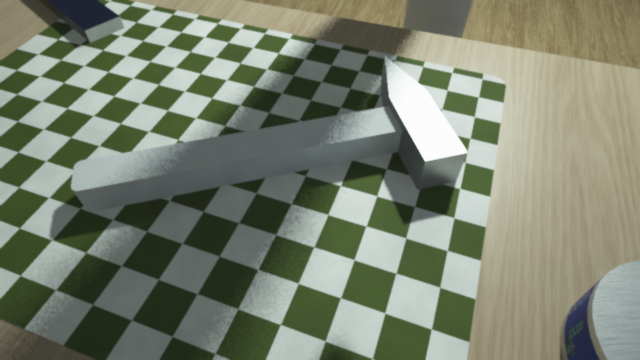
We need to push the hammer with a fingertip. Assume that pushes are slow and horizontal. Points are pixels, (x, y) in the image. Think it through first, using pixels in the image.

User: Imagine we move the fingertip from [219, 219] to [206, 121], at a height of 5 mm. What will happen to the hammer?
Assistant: Center of mass: [396, 128]
Looking along the push, its line passes 134 mm left of the center of mass.
Pushing on the left turns it clockwise.
Answer: It slides, and turns clockwise by about 25° (seen from above).
